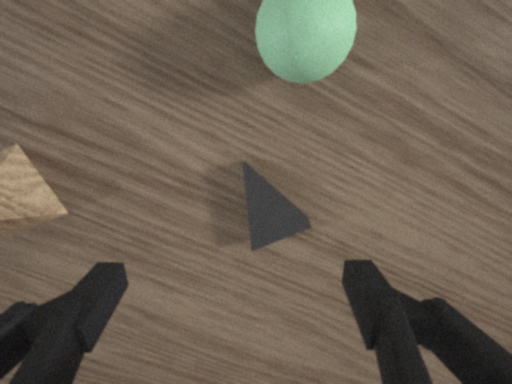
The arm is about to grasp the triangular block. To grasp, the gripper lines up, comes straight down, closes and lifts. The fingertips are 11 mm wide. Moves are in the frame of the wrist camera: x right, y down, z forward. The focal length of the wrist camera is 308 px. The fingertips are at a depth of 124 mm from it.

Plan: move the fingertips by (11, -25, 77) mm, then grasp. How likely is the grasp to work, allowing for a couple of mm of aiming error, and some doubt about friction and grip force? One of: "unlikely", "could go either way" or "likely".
unlikely
